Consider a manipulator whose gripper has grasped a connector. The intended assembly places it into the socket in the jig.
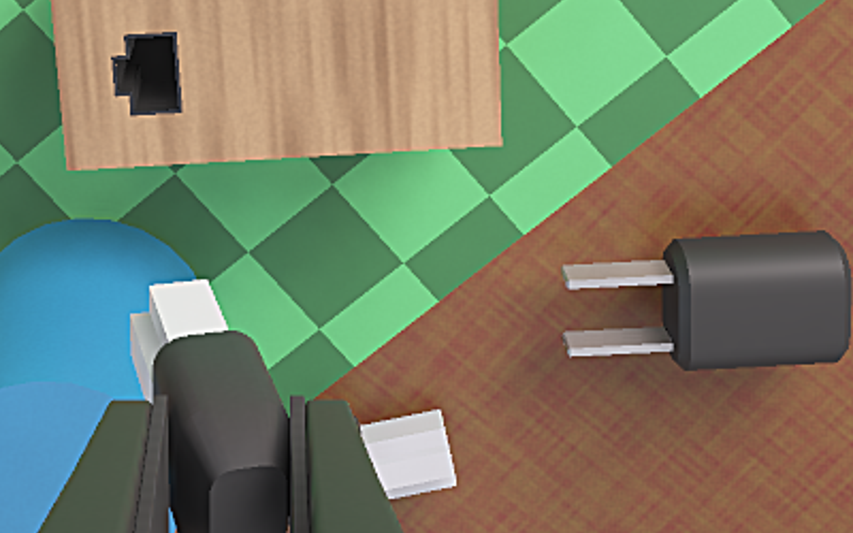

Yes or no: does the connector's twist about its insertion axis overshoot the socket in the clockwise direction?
Yes
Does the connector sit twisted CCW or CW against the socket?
It sits twisted 4° CW.
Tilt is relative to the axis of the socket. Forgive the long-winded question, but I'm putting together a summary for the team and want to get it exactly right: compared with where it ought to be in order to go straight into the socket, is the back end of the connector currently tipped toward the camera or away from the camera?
Away
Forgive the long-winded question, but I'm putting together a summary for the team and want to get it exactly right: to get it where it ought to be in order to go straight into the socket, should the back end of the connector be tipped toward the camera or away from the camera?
Toward
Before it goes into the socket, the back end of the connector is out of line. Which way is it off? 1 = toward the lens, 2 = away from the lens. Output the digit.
2
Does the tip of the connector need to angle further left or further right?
Further right
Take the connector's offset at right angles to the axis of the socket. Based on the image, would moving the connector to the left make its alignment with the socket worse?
No
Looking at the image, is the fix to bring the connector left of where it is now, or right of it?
The fix is to bring it left.
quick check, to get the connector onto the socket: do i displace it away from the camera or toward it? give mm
toward the camera, 6.8 mm
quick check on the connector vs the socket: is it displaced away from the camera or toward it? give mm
away from the camera, 6.8 mm
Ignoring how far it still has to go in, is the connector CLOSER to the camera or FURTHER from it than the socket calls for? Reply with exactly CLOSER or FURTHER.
FURTHER
